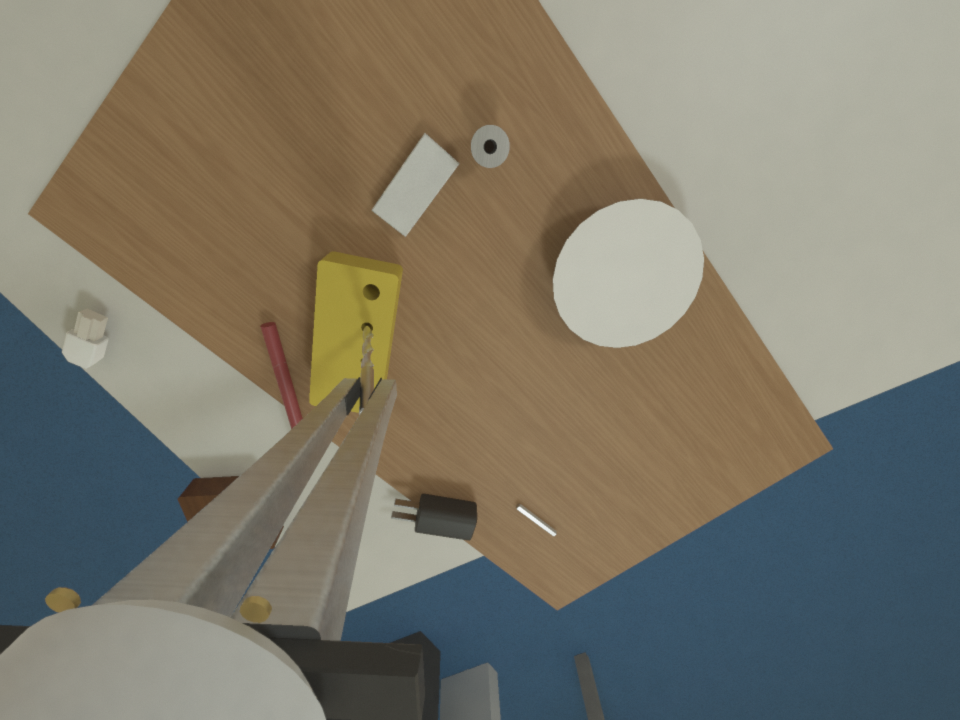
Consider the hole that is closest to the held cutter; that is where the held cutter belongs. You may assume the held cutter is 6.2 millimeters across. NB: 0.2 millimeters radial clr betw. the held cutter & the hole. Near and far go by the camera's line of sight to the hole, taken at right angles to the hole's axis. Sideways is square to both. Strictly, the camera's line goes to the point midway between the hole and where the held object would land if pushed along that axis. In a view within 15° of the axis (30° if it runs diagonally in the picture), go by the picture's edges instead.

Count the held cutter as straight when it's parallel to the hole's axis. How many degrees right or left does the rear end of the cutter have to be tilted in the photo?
10.9° left.
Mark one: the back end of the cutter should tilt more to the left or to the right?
left
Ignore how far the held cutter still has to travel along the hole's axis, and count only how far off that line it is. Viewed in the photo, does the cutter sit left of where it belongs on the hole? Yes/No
No
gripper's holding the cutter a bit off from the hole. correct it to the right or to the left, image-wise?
to the left
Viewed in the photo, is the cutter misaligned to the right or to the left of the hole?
Right
